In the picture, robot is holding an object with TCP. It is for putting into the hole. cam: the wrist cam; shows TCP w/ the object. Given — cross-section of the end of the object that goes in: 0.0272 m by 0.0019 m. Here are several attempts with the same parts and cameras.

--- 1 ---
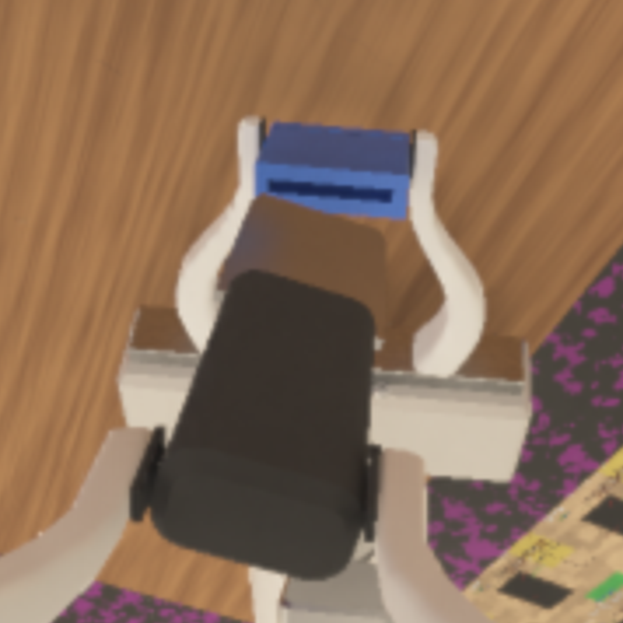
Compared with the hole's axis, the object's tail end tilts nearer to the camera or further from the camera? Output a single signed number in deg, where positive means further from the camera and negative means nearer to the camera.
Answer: 0

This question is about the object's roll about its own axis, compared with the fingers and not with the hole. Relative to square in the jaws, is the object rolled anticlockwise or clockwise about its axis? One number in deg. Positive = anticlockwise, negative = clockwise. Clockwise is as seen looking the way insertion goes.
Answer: -13

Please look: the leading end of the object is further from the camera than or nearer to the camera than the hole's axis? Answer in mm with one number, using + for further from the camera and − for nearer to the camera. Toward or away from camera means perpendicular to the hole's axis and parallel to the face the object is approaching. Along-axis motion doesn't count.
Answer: -5
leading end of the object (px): (321, 213)
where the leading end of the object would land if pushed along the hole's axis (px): (331, 167)
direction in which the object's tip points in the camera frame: [0.04, -0.54, 0.84]

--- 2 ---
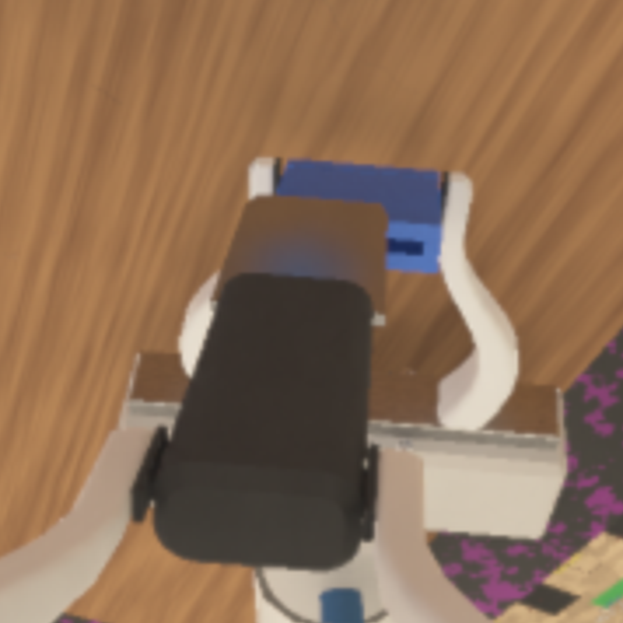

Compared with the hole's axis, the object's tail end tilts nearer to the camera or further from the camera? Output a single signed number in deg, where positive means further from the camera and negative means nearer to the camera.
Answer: 1

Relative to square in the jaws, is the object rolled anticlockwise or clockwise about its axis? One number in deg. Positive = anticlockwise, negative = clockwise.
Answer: 0

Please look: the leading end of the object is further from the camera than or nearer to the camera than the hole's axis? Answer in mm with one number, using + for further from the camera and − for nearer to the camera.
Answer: -8
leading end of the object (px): (319, 200)
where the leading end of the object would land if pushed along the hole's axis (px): (320, 197)
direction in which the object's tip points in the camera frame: [0.04, -0.56, 0.83]

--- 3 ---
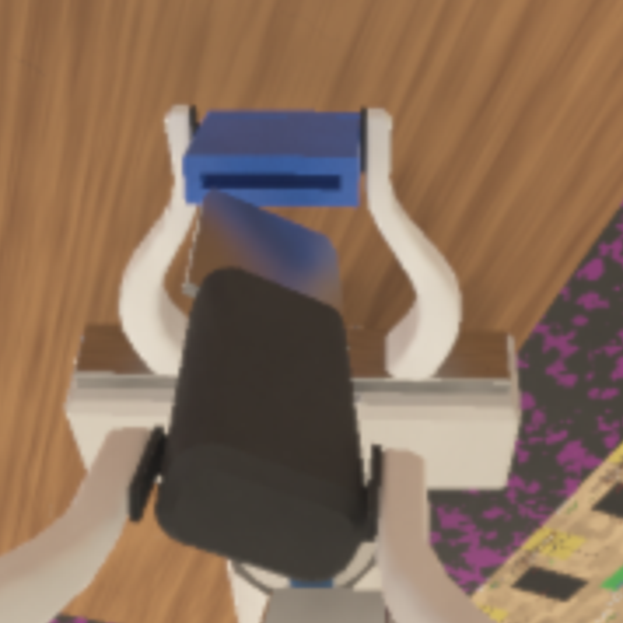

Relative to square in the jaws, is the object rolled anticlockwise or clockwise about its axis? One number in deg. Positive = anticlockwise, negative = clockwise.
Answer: -21

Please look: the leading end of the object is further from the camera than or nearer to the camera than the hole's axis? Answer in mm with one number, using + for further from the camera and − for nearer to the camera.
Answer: 4
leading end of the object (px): (270, 214)
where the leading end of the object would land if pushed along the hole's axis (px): (272, 204)
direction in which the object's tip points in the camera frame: [-0.06, -0.54, 0.84]

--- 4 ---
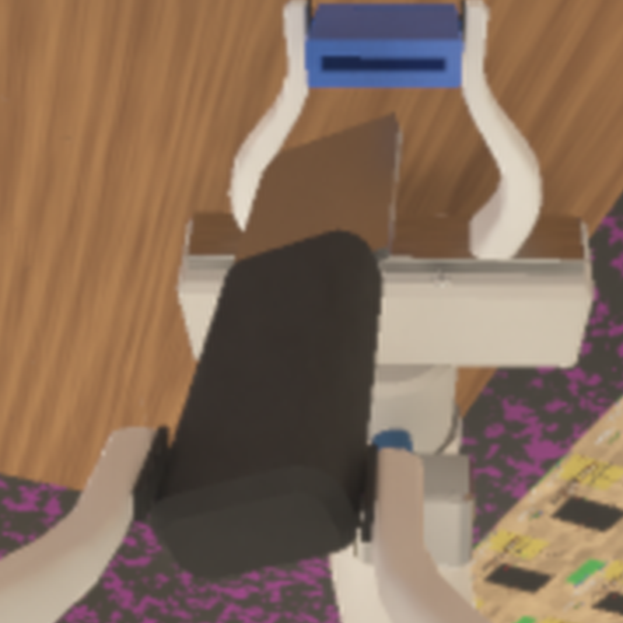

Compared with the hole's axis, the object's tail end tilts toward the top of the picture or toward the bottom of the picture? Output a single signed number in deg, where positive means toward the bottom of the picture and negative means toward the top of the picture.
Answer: 6

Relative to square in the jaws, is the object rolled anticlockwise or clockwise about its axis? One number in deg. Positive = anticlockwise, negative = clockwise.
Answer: 25

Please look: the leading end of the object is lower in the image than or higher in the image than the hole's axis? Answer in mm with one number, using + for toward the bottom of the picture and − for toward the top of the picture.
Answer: 2
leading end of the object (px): (334, 135)
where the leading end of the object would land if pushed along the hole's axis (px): (347, 70)
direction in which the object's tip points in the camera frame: [0.07, -0.67, 0.74]

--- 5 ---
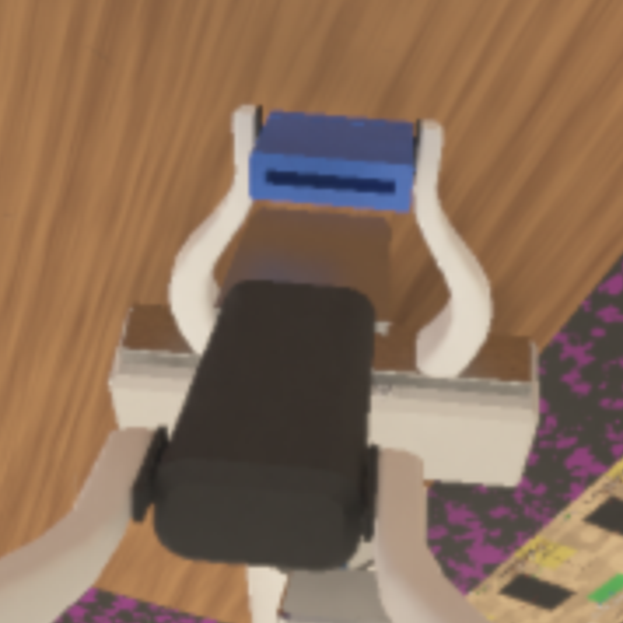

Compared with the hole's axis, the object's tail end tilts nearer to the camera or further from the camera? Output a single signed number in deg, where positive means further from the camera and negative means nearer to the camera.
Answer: 0

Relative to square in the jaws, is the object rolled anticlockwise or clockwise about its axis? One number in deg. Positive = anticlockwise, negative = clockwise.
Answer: 0

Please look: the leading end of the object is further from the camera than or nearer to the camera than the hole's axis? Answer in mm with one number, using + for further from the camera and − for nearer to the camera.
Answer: 0
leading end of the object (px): (323, 214)
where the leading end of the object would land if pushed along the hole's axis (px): (330, 182)
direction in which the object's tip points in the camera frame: [0.05, -0.54, 0.84]

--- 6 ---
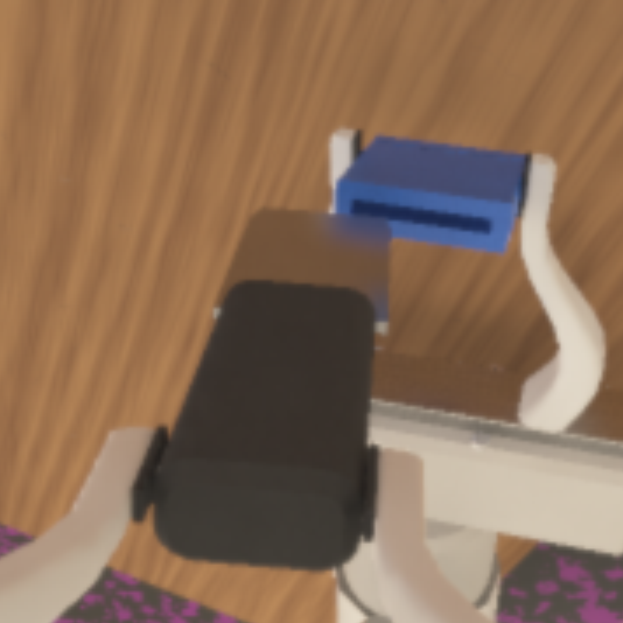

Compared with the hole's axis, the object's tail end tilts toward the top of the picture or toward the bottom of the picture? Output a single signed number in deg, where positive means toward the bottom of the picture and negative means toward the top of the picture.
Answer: 1

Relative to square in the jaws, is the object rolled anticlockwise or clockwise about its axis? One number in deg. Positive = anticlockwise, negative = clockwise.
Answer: 0

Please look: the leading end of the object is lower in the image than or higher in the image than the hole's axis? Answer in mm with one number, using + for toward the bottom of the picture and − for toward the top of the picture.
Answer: 0
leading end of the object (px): (323, 214)
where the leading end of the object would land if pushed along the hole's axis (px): (329, 207)
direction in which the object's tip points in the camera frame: [0.05, -0.54, 0.84]
